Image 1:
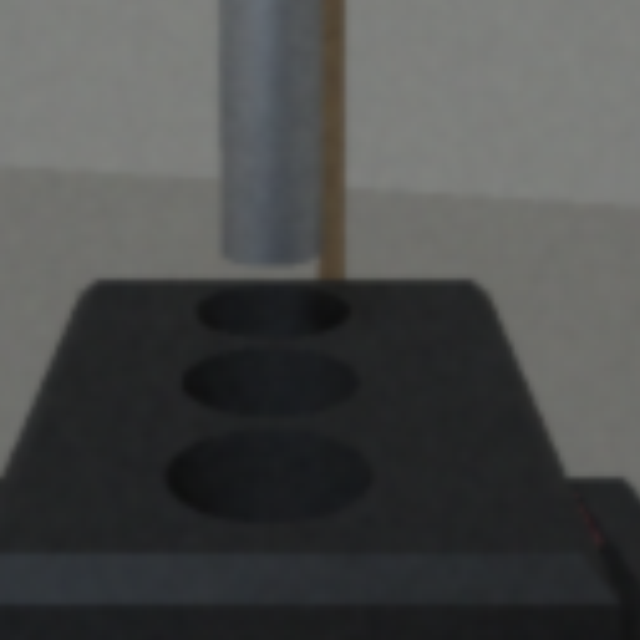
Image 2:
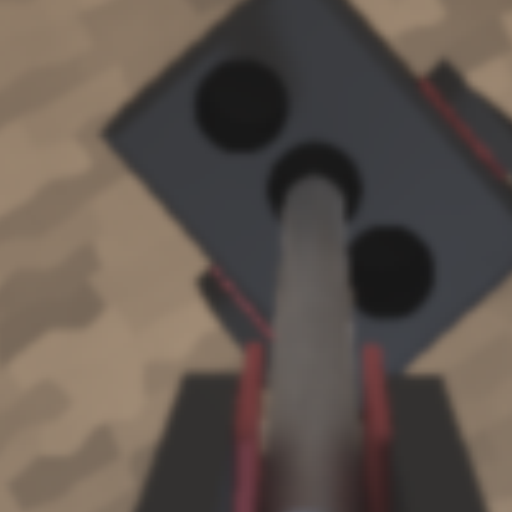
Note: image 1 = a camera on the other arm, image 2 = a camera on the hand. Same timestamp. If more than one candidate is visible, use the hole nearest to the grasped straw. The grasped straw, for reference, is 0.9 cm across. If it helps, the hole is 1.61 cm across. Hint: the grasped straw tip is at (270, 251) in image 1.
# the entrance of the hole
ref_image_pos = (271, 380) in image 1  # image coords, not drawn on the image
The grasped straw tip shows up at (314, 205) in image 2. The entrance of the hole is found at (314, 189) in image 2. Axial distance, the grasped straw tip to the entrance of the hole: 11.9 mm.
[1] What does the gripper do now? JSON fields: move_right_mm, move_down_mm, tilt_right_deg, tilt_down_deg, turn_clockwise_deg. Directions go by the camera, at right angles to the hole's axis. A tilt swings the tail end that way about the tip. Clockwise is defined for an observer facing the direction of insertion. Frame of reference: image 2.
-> {"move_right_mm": 0.0, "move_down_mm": 0.0, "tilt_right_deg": 0, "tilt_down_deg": 0, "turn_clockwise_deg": 0}
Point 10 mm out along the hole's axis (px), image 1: (270, 272)
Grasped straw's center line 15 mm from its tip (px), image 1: (270, 85)
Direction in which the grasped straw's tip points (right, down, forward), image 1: [0.00, 0.99, 0.12]
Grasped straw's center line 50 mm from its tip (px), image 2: (313, 299)
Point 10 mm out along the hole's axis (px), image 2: (314, 203)
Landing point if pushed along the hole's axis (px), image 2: (314, 189)
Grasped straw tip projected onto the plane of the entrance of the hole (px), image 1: (271, 380)
